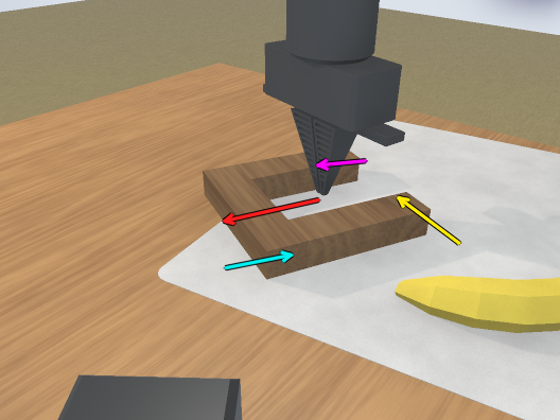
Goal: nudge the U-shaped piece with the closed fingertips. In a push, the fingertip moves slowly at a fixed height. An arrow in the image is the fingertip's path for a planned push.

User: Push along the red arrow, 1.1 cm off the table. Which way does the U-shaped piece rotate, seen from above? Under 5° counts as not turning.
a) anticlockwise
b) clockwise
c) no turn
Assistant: c

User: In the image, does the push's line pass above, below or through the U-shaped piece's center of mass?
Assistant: Through it

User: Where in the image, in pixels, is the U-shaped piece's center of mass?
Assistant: (298, 204)

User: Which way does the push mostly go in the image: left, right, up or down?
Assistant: left

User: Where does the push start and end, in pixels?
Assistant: From (318, 200) to (224, 221)
